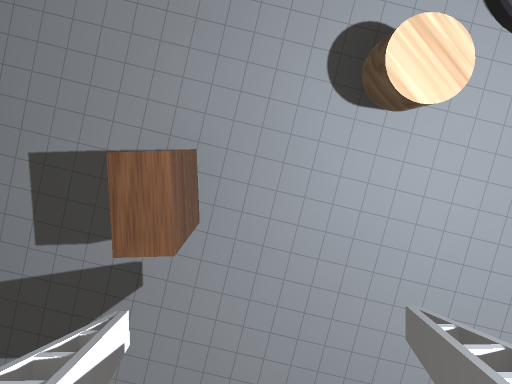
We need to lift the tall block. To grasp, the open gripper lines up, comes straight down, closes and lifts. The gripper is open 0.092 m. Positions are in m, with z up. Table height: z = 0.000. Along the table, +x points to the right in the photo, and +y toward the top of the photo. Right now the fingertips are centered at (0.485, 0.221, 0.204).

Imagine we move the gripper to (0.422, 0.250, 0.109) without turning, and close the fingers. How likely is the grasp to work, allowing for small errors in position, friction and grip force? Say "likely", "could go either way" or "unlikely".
could go either way

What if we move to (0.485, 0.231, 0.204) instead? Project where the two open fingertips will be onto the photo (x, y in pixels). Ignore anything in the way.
(128, 296) and (406, 290)

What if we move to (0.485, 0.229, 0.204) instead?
(128, 301) and (406, 296)

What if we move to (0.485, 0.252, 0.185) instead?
(140, 225) and (391, 220)
